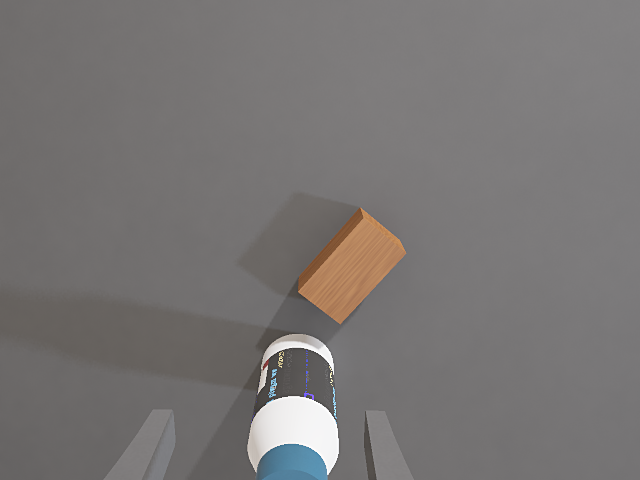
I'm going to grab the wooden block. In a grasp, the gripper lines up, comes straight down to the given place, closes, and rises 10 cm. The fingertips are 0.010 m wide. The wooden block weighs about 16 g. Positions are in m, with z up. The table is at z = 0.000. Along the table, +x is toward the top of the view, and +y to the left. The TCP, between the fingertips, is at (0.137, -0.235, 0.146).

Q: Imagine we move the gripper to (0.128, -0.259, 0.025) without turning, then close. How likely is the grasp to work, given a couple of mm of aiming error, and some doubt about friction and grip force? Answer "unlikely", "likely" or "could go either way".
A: unlikely

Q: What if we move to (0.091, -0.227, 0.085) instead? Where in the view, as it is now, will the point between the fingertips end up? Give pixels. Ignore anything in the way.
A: (265, 430)
